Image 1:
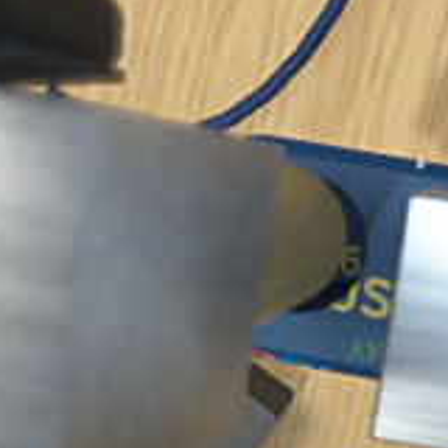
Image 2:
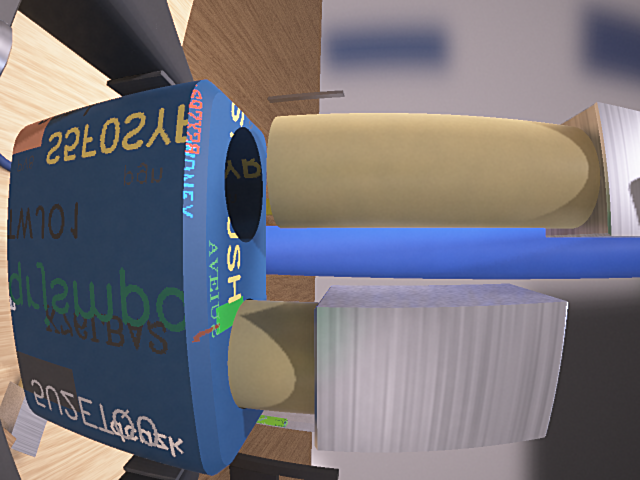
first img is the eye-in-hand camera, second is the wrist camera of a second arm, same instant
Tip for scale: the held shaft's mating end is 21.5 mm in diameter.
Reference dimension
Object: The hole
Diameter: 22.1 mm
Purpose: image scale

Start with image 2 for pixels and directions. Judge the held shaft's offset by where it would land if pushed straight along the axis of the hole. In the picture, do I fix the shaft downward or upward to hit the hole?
Fix it downward in the picture.
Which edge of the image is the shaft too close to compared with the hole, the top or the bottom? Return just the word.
top
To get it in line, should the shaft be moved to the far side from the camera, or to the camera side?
To the camera side, 1.9 mm.
